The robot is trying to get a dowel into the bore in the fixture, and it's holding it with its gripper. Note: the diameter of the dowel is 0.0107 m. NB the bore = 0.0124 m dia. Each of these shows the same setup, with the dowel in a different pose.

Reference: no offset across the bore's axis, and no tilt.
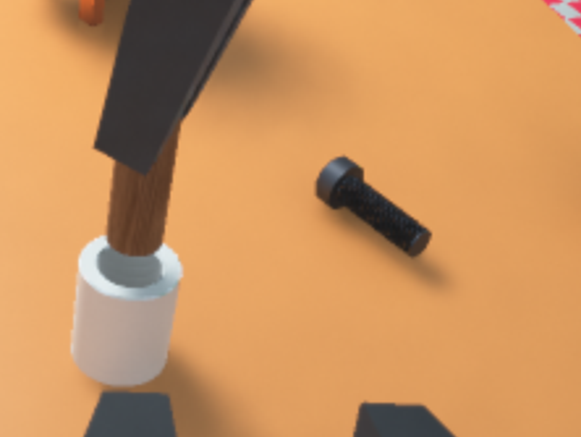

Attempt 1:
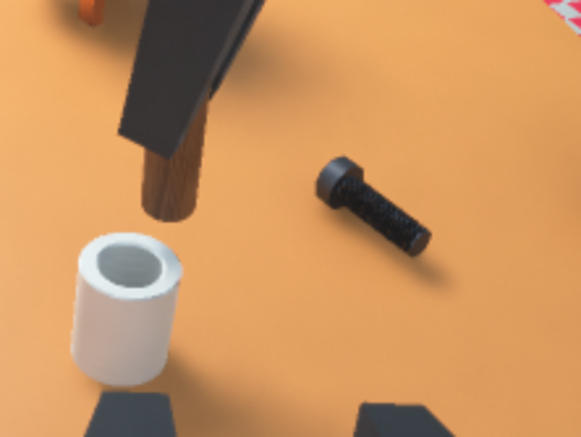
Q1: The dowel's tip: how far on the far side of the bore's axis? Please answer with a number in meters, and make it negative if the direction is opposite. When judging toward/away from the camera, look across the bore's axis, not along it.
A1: +0.012
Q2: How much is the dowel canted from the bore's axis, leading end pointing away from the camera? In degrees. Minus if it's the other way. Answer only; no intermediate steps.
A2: +10
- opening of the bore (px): (130, 264)
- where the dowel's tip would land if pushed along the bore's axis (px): (164, 230)

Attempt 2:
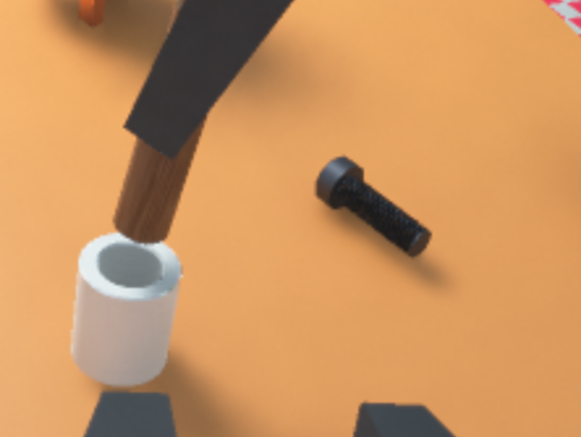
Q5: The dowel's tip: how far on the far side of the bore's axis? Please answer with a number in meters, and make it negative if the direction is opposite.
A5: +0.003
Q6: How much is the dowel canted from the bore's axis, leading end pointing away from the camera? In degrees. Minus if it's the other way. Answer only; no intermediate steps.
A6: -3
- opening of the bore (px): (130, 264)
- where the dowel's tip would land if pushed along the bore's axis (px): (136, 255)

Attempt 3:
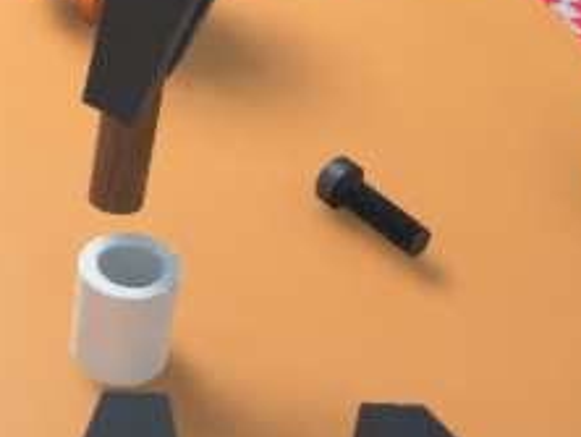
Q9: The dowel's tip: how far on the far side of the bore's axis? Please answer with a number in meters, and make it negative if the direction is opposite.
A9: +0.011
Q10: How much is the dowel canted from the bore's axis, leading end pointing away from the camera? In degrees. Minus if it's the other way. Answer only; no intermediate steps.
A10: -6
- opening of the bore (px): (130, 264)
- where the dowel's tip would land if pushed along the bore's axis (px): (112, 226)

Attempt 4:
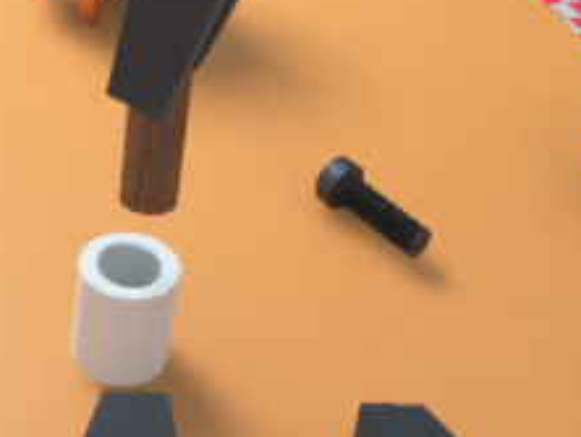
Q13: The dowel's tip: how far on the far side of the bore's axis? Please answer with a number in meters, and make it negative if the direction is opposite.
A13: +0.001
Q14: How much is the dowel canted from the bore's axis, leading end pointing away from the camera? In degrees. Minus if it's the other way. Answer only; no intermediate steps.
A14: -6
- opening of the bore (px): (130, 264)
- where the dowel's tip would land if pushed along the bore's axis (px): (139, 261)

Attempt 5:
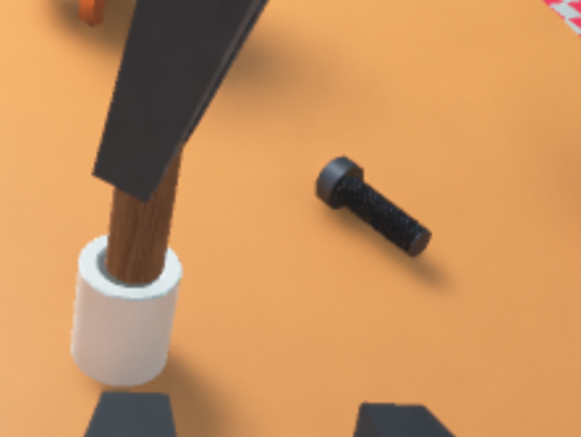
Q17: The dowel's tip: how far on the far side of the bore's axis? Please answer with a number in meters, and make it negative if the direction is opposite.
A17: -0.008
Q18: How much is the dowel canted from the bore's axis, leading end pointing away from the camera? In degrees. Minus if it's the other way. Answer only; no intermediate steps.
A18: 0
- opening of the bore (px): (130, 264)
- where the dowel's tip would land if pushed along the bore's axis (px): (130, 293)

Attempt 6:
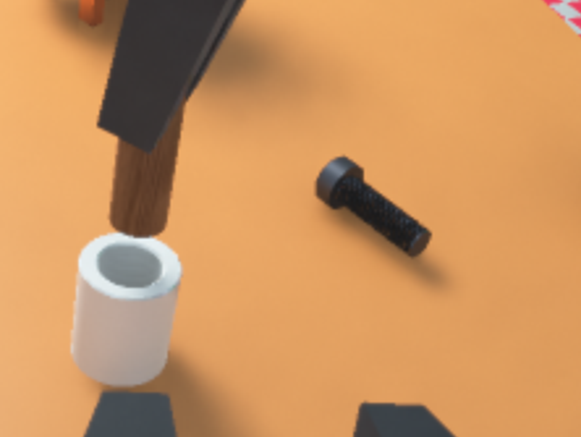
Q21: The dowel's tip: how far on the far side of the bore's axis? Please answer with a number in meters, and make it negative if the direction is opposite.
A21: 0.000
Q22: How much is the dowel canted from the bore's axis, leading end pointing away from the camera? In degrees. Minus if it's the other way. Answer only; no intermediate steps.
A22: 0
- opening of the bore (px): (130, 264)
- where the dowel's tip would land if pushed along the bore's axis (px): (132, 263)

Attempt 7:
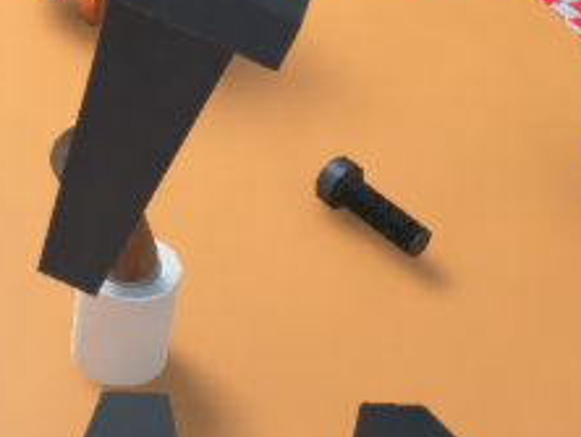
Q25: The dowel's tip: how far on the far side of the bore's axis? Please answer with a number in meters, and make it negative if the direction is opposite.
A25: -0.002
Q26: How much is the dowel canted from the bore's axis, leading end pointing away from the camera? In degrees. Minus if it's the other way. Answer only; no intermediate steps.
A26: +32
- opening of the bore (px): (130, 264)
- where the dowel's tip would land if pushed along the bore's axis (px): (128, 270)
